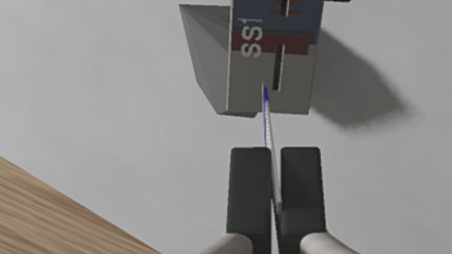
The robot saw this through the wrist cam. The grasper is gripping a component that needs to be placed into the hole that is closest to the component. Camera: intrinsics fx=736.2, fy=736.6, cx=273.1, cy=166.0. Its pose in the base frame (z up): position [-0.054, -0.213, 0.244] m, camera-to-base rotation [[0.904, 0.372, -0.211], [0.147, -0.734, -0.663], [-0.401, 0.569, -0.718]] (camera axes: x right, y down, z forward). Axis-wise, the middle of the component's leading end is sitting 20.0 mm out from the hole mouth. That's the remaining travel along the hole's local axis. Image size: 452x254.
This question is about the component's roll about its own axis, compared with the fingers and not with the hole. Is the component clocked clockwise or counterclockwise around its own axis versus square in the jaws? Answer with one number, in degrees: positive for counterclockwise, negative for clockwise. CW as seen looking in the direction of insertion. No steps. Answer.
0

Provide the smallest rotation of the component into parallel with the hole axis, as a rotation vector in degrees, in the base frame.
[6, -3, -3]

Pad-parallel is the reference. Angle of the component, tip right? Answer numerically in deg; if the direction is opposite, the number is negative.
-4

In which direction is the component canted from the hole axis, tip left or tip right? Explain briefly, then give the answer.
Tip at (264, 103)
30 mm back along its center line: (274, 180)
If it were straight, that would be at (263, 192)
The difference has a component of 10.3 px right
At about 4.91 px/mm, that's 10.3 / 4.91 = 2.1 mm
Its back end leans asin(2.1 / 30) = 4° that way, so its tip points left
Final answer: Left

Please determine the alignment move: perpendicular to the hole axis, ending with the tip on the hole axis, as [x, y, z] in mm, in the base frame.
[3.5, -3.3, -1.6]

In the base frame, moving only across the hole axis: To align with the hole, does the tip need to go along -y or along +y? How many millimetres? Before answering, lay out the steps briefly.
Move right ≈ 3.3 mm, along [0.90, 0.15, -0.40]
Move farther from the camera ≈ 3.9 mm, along [0.13, -0.99, -0.06]
y: 3.3 × 0.15 + 3.9 × -0.99 = -3.4 mm
Final answer: -y, 3.4 mm

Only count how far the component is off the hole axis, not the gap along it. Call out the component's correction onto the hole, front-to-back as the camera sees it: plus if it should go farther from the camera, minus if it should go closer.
+3.9 mm

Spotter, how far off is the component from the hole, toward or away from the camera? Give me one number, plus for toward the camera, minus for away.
+3.9 mm

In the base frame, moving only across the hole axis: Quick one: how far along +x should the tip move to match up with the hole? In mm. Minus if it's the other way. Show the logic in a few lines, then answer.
Move right ≈ 3.3 mm, along [0.90, 0.15, -0.40]
Move farther from the camera ≈ 3.9 mm, along [0.13, -0.99, -0.06]
x: 3.3 × 0.9 + 3.9 × 0.13 = 3.5 mm
Final answer: +3.5

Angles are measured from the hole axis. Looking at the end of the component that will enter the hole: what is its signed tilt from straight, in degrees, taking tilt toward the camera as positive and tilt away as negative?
-6°

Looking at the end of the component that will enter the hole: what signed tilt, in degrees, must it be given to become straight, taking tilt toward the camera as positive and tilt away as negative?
6°

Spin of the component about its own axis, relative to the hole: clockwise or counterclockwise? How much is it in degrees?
Counterclockwise, 5 degrees

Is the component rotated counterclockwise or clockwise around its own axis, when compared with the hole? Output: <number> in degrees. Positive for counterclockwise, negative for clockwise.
+5

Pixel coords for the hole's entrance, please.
(277, 68)

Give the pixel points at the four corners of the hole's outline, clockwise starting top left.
(276, 45), (283, 45), (278, 91), (272, 90)

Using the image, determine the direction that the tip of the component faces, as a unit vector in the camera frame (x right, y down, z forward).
[-0.07, -0.58, 0.81]

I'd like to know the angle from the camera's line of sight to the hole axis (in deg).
35 degrees

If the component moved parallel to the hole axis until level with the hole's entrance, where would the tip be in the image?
(265, 56)
